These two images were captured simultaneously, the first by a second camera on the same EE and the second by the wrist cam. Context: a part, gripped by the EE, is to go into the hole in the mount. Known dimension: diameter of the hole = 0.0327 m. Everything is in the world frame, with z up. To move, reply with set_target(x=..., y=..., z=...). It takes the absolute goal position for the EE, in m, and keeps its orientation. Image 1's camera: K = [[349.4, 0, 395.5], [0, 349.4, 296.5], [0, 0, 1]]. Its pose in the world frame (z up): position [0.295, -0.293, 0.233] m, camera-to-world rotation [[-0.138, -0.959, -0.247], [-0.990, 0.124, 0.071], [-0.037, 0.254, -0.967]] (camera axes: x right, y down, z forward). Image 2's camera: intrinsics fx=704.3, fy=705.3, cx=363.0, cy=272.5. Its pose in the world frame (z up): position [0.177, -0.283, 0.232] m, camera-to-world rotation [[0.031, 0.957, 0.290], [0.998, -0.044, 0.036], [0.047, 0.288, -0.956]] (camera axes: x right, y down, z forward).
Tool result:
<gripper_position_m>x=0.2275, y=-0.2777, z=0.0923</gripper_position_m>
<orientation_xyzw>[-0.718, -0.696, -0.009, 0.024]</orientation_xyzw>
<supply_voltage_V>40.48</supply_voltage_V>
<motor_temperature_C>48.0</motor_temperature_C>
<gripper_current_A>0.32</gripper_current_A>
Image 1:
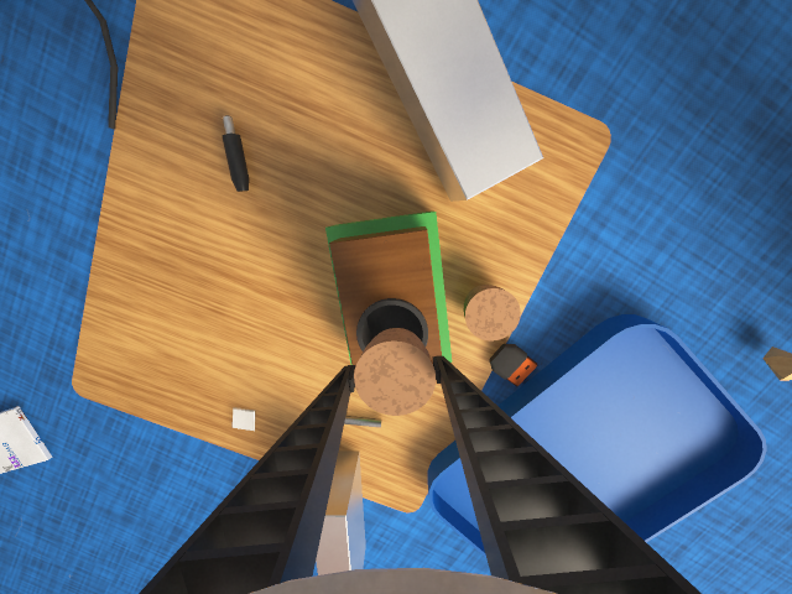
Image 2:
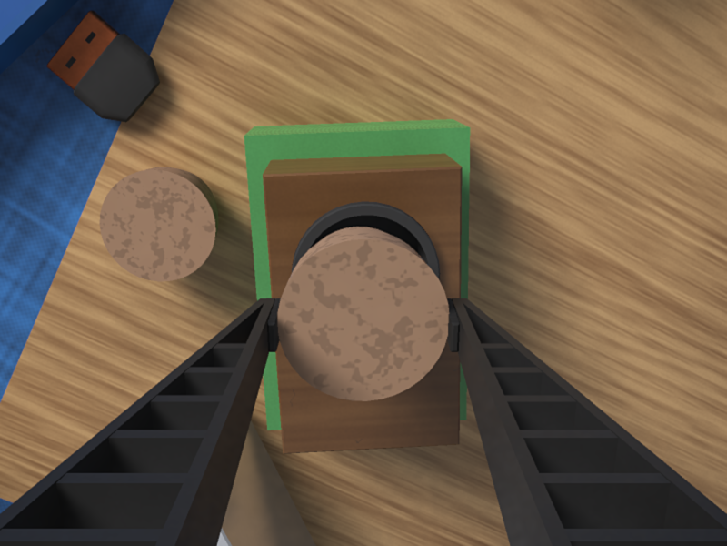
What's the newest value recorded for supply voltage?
40.48 V
